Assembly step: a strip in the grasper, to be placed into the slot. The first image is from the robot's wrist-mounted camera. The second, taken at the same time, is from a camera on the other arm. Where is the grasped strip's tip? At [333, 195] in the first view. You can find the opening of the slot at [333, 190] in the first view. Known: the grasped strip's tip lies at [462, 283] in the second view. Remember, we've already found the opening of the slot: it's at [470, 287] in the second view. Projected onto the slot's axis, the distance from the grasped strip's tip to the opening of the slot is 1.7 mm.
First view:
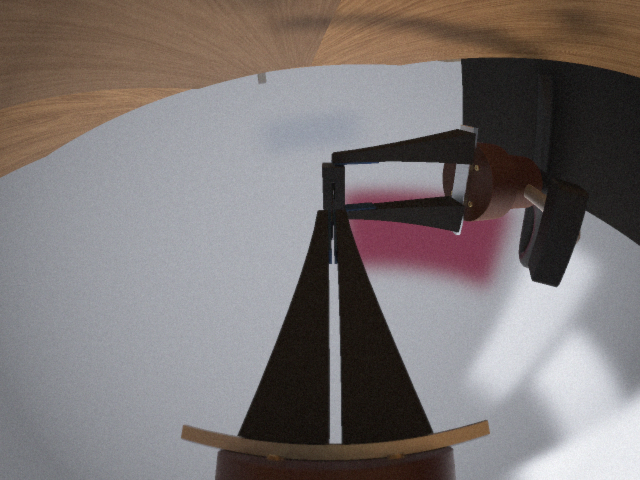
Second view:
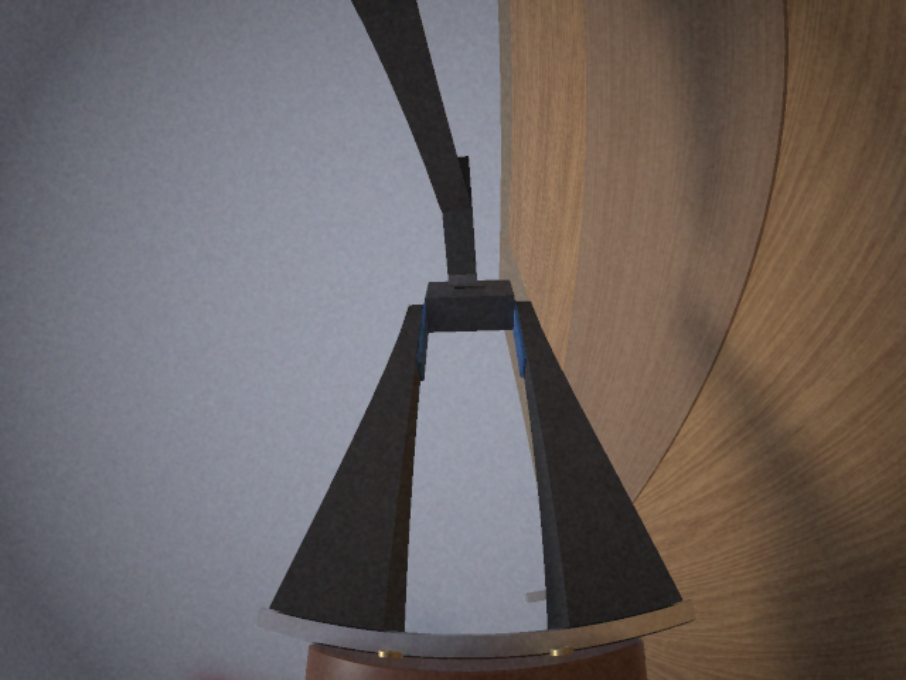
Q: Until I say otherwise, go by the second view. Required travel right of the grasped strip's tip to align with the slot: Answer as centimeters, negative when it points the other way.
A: 0.28
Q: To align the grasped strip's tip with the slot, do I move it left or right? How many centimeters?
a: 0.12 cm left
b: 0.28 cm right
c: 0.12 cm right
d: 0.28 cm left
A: b
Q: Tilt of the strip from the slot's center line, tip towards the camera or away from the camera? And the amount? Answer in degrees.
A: Towards, 2°
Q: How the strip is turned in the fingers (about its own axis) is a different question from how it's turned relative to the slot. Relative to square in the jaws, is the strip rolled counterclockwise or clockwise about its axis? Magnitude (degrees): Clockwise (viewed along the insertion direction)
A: 0°
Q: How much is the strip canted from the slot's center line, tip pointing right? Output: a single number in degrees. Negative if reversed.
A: 2
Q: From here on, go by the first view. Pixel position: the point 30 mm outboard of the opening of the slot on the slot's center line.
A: [334, 207]
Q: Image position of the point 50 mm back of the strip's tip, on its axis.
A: [331, 230]
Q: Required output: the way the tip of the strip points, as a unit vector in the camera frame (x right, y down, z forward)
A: [0.06, -0.53, 0.85]
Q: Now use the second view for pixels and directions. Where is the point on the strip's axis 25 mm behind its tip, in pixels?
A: [458, 223]
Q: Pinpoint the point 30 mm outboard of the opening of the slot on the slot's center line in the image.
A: [467, 215]
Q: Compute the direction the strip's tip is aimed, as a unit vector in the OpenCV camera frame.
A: [0.08, 0.86, 0.50]
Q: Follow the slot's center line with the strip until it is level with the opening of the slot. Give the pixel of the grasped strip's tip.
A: [463, 287]
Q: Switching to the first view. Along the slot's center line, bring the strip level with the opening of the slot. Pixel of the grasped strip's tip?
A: [333, 194]
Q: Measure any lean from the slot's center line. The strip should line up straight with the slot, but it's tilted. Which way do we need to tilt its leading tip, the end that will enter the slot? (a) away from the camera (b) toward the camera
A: a
